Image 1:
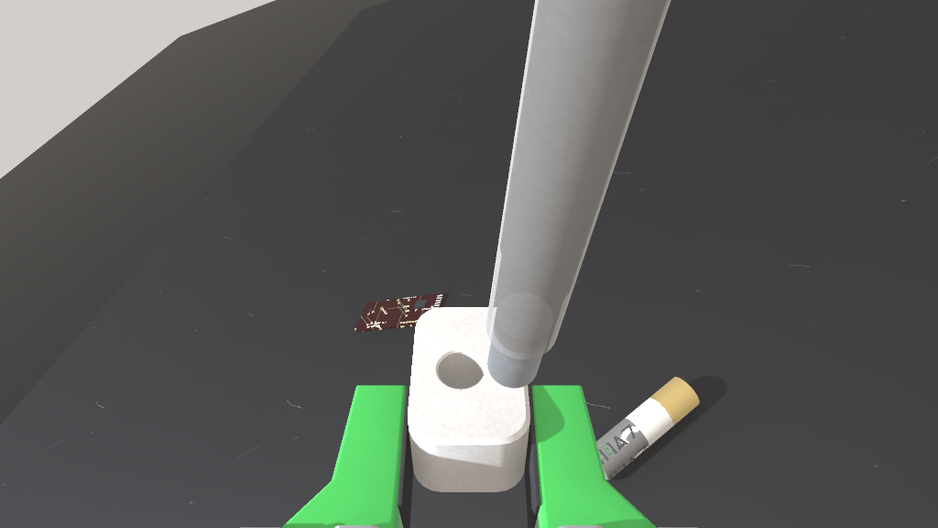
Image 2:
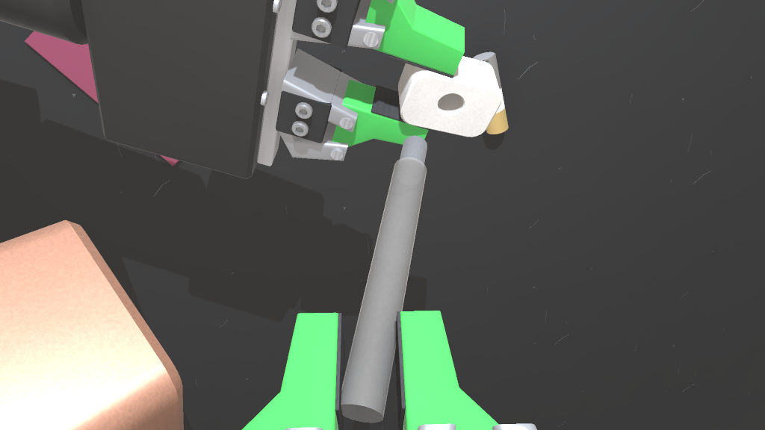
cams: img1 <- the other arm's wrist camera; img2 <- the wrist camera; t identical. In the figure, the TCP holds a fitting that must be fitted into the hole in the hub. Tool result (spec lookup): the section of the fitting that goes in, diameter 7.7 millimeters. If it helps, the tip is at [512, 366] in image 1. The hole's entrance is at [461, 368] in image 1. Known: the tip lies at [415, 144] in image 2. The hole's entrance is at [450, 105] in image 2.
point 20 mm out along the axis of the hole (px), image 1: [460, 288]
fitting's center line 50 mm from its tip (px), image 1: [576, 99]
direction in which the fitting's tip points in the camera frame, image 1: [-0.06, 0.60, 0.80]
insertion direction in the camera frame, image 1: [0.00, 0.75, 0.66]
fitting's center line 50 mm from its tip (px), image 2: [388, 274]
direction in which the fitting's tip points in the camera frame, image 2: [0.18, -0.75, 0.64]
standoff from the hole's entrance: 13.7 mm
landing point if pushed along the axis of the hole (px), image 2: [412, 117]
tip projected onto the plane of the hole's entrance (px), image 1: [508, 418]
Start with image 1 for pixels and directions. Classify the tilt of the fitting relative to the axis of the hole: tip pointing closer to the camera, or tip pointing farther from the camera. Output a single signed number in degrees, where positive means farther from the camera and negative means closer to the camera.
+11
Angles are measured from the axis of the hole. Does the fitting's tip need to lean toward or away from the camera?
It needs to lean toward the camera.
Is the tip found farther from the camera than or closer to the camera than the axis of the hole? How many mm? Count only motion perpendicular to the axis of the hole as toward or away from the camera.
closer, 10.2 mm
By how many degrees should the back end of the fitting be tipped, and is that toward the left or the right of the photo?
4°, toward the left.
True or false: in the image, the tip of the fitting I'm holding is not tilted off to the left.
False
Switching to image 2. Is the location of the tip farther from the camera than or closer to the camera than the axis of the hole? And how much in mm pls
farther, 2.4 mm
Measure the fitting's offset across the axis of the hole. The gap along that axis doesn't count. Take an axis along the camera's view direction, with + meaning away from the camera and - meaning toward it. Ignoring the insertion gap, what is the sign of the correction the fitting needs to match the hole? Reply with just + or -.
-
